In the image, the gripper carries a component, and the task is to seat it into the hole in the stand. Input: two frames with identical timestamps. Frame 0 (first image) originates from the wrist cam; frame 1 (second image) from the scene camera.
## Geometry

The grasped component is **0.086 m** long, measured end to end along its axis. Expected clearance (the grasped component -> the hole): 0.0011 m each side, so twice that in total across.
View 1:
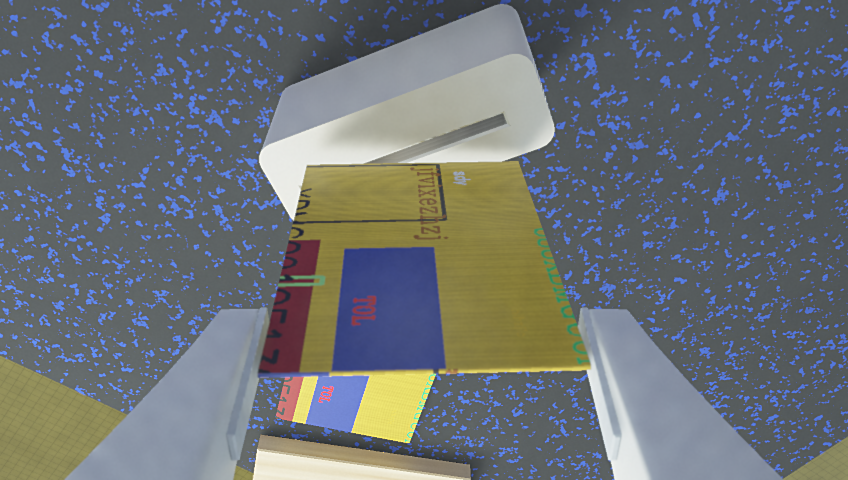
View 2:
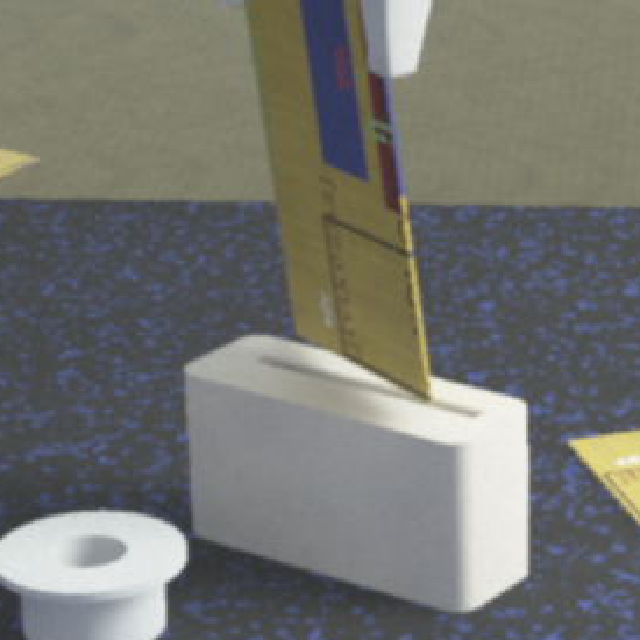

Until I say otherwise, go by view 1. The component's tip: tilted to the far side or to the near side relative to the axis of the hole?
far side
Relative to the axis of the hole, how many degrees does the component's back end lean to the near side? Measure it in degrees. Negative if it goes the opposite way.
6
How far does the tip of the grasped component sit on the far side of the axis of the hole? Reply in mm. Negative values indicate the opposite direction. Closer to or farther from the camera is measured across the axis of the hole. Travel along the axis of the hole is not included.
0.6
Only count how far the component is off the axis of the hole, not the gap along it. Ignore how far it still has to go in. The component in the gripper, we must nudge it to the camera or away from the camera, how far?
To the camera, 0.6 mm.
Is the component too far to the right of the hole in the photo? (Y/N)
Y
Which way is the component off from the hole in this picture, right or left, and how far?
Right, 2.9 mm
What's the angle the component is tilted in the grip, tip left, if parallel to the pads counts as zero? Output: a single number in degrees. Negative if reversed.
2
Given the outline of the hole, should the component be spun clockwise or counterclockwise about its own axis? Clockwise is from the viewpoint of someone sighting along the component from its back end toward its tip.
counterclockwise
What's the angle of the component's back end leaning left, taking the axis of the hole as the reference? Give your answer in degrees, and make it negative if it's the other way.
-2
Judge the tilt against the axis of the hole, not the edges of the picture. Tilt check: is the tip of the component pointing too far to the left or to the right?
left
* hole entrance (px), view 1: (401, 156)
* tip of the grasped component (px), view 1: (412, 164)
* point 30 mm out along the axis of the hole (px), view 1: (398, 219)
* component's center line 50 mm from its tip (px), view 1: (418, 261)
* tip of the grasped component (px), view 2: (362, 368)
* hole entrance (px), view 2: (367, 385)
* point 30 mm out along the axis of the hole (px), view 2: (362, 249)
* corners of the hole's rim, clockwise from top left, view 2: (256, 360), (266, 355), (482, 411), (473, 416)
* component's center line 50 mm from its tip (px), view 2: (329, 141)
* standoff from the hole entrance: 2.7 mm
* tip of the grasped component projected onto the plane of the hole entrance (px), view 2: (362, 380)
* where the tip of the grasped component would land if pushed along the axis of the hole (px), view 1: (412, 159)
